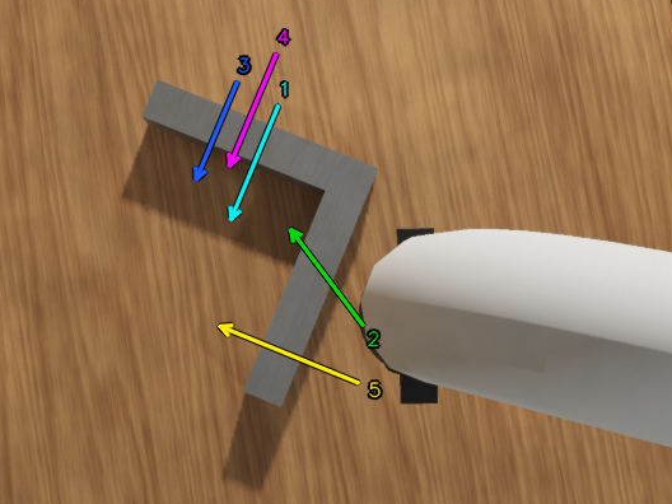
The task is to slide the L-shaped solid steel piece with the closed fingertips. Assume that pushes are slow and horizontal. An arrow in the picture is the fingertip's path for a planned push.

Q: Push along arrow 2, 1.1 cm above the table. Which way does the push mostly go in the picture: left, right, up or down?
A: up

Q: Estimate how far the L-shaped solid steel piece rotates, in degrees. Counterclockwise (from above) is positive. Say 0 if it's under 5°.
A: 0
